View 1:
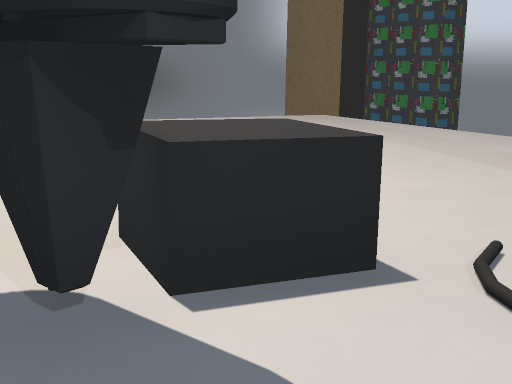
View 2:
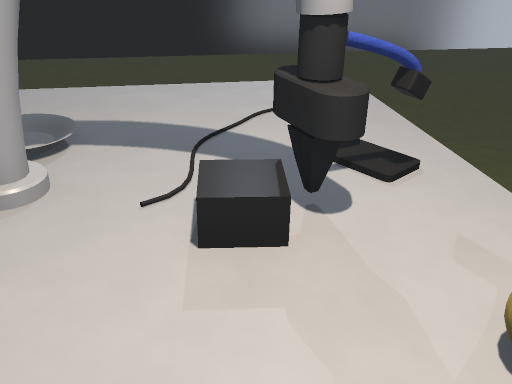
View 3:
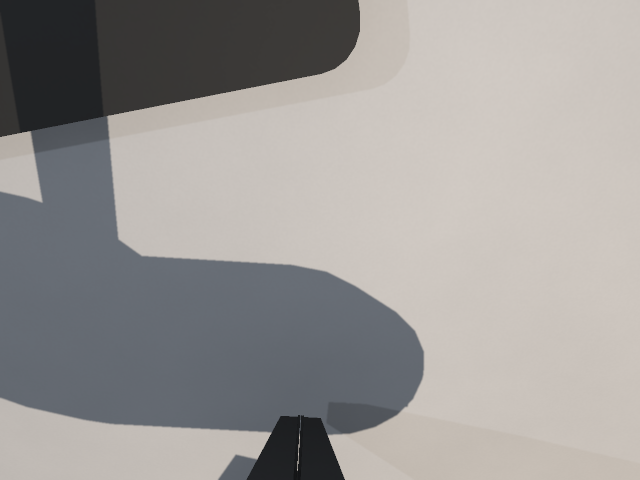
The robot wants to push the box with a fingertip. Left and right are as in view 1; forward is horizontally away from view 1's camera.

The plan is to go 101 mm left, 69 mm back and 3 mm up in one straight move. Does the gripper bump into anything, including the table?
No.
